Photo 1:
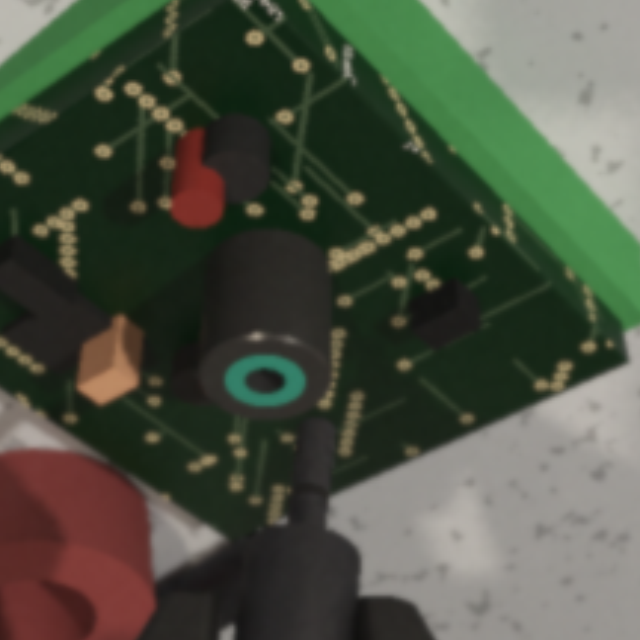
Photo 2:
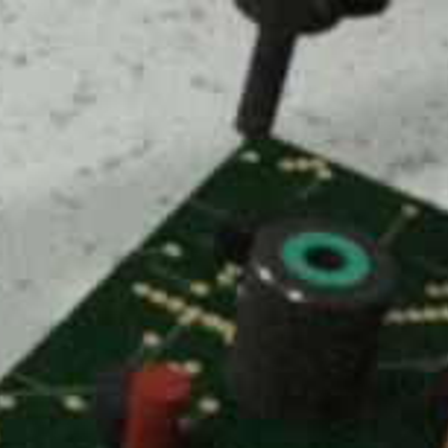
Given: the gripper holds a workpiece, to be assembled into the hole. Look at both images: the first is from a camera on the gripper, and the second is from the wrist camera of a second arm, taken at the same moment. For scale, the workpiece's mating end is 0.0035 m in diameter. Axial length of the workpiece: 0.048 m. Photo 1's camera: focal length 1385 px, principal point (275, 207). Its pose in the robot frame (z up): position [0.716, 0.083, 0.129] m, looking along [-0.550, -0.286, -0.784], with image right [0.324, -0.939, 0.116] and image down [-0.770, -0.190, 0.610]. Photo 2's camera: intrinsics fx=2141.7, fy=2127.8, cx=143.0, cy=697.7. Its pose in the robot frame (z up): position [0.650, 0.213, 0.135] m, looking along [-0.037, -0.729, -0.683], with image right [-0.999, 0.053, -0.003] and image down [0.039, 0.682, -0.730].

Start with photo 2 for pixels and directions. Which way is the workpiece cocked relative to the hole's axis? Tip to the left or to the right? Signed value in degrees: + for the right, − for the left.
-2
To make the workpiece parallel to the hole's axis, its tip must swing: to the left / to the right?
Right
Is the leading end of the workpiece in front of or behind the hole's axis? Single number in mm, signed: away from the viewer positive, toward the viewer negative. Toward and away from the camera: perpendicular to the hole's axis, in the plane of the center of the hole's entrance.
0.2
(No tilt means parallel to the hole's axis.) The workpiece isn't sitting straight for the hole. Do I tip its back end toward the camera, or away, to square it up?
Away
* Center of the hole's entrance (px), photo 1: (265, 380)
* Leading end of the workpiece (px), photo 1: (317, 425)
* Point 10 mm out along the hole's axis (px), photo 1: (262, 462)
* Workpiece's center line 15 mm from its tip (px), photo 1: (302, 566)
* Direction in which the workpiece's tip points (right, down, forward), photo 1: [0.11, -0.68, 0.72]
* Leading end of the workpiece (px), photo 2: (251, 132)
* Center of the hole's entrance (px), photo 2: (325, 259)
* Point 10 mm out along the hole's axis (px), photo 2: (348, 168)
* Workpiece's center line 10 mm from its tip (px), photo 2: (276, 39)
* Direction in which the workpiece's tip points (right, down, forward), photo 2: [-0.17, 0.59, 0.79]
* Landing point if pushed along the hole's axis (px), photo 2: (229, 235)
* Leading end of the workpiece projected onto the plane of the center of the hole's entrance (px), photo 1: (316, 332)
